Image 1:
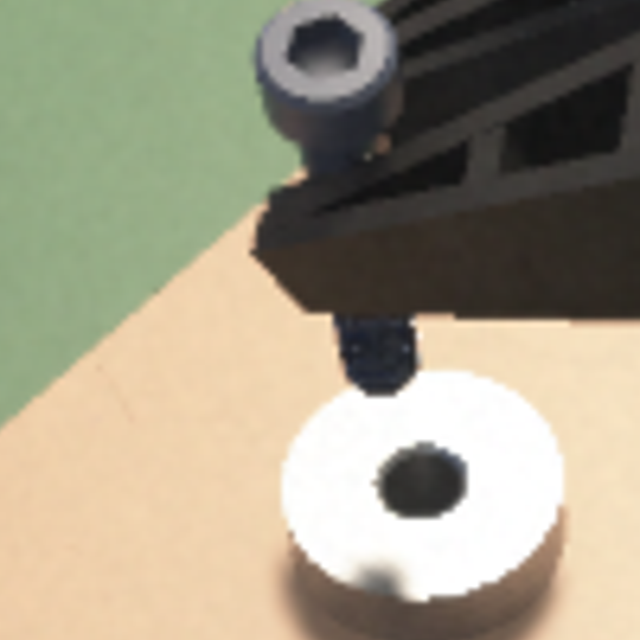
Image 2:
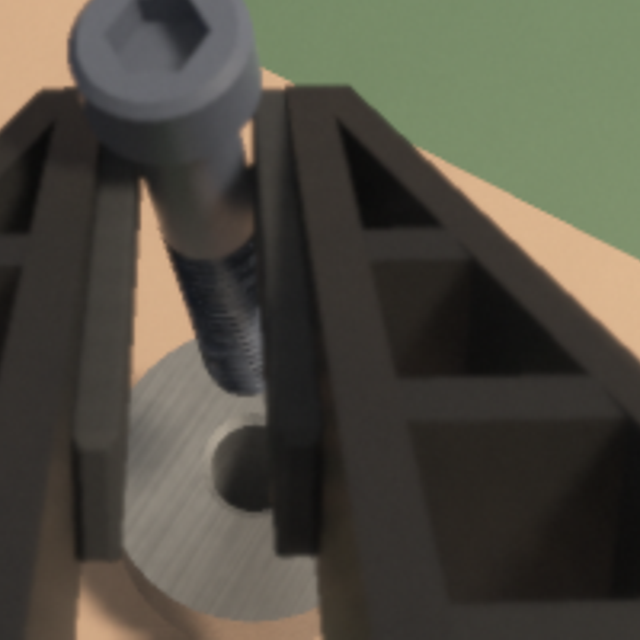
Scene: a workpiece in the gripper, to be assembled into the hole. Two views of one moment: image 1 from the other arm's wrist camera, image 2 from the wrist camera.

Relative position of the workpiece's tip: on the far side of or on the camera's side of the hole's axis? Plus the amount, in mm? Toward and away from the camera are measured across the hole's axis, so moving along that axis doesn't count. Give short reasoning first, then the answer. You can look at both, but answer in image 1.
Image 1: bottom at [382, 365], hole at [421, 481]
Image 2: bottom at [248, 355], hole at [254, 464]
Let g be the gap along the axis, d the offset away from image 1's camera, and s the offset to the right in image 1
s ≈ -1.4 mm
In image 1 it looks 7.3 mm out along the axis: 0.6 g + 0.8 d = 7.3
In image 2 it looks 0.1 mm across the axis (right is positive): 0.97 d + 0.22 s = 0.1
Solving: g = 11.6 mm, d = 0.4 mm
=> far side, 0.4 mm
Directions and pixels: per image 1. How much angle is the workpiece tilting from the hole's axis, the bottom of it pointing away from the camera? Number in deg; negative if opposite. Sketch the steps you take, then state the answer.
If it were straight, the workpiece would be seen about 39° from end-on
It's seen about 33° from end-on
Its upper end leans 39 - 33 = 6° towards the camera, so its bottom points away from the camera
=> 6
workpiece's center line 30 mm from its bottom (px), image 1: [326, 59]
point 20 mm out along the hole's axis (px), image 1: [393, 280]
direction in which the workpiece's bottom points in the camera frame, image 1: [0.02, 0.41, 0.91]
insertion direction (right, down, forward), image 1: [0.01, 0.49, 0.87]
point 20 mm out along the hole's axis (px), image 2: [244, 311]
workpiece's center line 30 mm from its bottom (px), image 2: [161, 46]
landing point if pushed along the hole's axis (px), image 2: [253, 440]
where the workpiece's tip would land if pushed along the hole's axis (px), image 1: [399, 480]
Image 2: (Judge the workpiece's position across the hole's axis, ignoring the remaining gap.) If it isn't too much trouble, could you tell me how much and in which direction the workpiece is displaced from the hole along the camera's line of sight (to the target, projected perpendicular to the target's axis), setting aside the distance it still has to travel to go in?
1.5 mm away from the camera
